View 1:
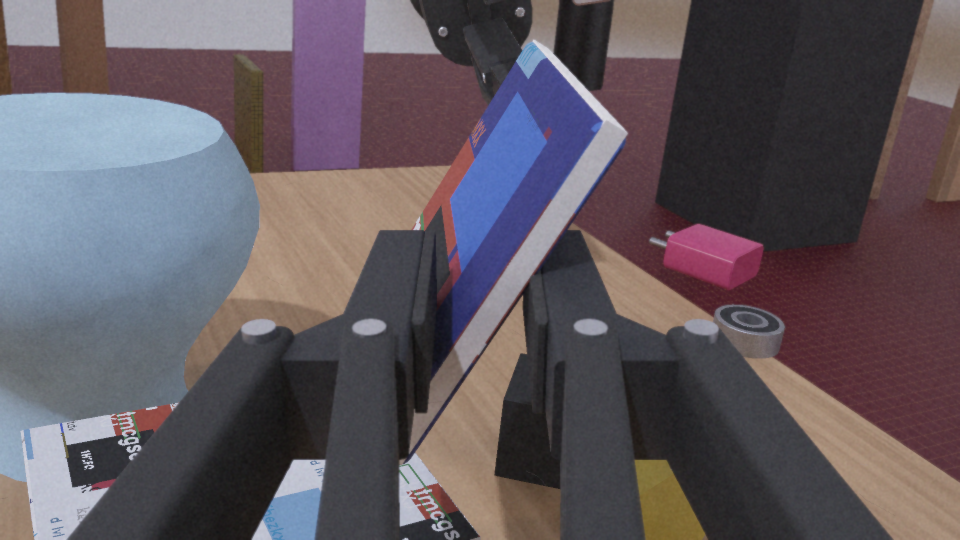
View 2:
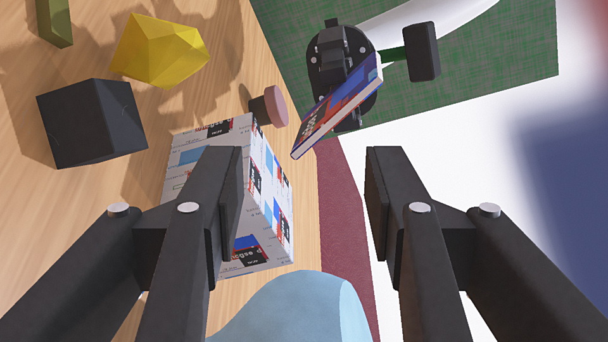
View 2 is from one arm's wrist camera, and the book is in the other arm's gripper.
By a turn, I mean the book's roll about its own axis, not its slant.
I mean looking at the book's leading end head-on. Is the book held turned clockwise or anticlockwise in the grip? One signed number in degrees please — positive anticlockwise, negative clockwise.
31.9
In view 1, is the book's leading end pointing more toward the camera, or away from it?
away
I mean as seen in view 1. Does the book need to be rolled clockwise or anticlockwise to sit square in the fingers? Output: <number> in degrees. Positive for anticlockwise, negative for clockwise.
31.9
